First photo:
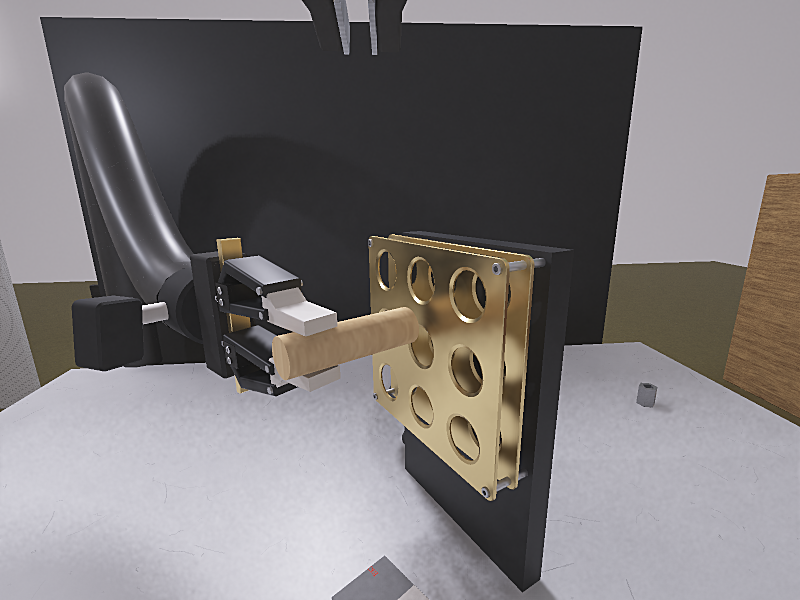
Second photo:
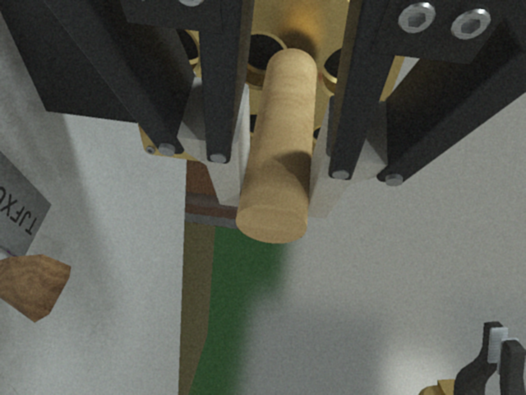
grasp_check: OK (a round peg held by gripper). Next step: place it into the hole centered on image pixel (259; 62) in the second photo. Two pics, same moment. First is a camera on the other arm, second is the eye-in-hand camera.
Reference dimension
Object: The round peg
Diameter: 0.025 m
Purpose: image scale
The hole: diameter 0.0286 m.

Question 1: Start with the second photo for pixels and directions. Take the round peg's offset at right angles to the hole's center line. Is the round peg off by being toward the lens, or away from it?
Toward the lens, 3.8 mm.
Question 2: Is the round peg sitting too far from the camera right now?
No
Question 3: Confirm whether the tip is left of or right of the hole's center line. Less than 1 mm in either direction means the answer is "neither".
right
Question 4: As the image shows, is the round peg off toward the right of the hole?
Yes
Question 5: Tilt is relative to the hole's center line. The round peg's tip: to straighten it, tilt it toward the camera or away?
Away, by 6.5°.
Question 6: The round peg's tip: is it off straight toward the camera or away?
Toward, by 6.5°.
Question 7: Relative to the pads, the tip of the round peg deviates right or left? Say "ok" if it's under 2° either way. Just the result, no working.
ok
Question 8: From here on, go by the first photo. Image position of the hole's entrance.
[420, 346]
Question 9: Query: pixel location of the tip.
[407, 324]
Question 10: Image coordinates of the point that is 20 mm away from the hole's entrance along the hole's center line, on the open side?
[395, 352]
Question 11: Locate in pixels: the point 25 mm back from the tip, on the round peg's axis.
[377, 332]
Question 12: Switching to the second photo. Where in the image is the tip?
[291, 71]
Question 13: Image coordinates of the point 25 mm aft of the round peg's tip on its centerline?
[287, 104]
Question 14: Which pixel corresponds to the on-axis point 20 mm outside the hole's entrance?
[254, 82]
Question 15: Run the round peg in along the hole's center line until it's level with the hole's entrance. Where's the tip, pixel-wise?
[292, 62]
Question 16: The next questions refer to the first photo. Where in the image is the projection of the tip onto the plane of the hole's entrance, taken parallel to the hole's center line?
[418, 322]
